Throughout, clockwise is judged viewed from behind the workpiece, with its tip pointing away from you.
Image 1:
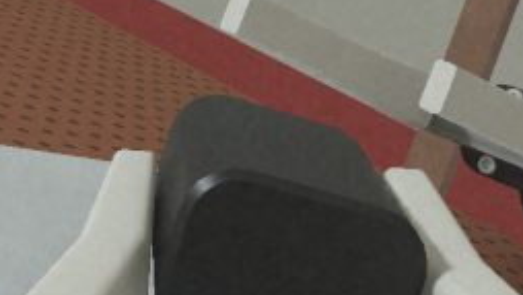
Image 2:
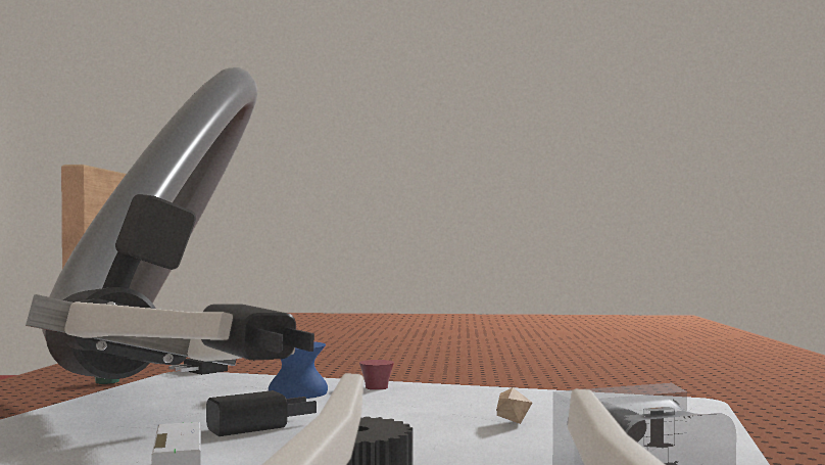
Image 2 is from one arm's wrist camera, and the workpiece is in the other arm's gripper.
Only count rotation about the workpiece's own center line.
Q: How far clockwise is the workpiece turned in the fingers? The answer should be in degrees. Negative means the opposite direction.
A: 13
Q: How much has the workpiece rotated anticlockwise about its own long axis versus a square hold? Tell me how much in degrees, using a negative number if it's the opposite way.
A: -13
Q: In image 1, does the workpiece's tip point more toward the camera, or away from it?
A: Away
